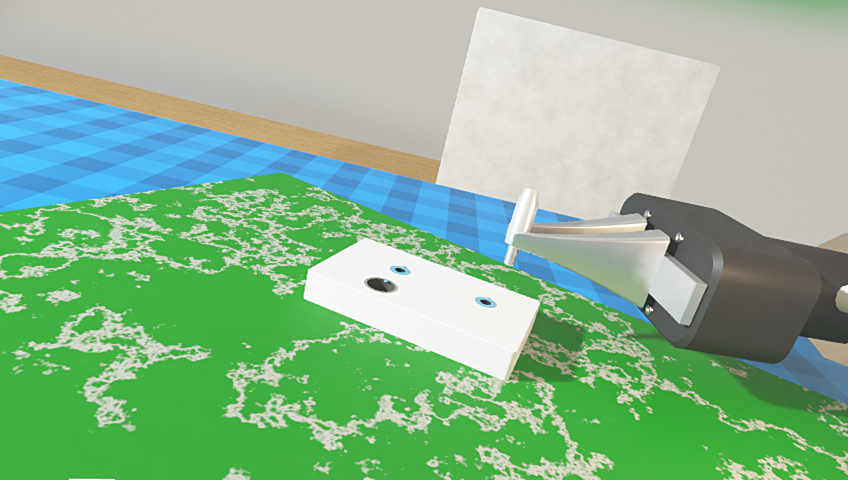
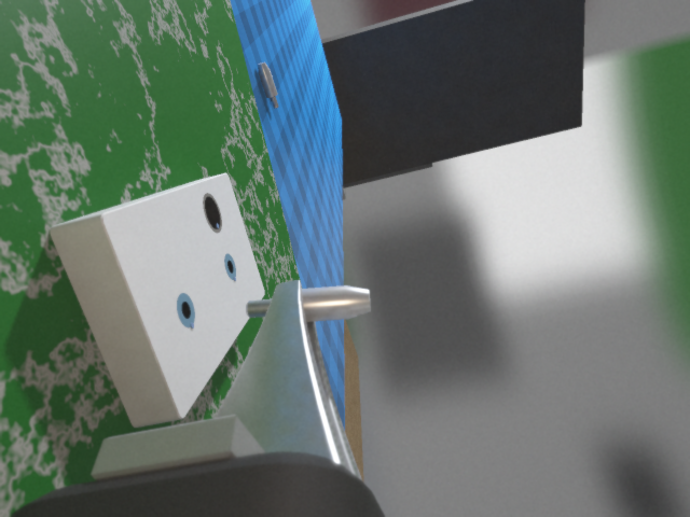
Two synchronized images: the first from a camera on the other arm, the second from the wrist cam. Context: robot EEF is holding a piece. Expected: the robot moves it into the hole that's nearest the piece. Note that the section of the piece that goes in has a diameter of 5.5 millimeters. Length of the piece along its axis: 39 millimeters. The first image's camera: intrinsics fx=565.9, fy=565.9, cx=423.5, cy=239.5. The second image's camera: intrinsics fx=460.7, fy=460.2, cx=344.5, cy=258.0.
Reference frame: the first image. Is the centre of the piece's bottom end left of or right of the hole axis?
right

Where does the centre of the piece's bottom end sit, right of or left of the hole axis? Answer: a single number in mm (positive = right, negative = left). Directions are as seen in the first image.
5.6

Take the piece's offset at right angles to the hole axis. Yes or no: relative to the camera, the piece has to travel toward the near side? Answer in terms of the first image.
Yes

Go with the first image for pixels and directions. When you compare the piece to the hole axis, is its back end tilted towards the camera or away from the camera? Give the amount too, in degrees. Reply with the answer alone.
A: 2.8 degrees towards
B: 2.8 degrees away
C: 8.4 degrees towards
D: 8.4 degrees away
D

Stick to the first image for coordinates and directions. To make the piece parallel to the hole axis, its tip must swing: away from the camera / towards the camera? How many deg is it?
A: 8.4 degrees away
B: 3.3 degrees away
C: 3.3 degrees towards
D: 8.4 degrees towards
A
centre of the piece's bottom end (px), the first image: (508, 264)
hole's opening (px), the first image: (485, 302)
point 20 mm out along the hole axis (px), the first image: (495, 267)
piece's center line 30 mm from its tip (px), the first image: (526, 208)
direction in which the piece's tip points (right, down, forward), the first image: [-0.26, 0.94, 0.20]
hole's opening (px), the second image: (186, 310)
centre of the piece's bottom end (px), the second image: (247, 309)
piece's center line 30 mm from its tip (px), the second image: (340, 302)
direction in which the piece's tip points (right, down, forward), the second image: [-0.99, 0.08, 0.08]
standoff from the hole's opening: 22.8 mm
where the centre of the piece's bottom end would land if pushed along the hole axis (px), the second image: (182, 323)
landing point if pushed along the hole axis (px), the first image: (496, 304)
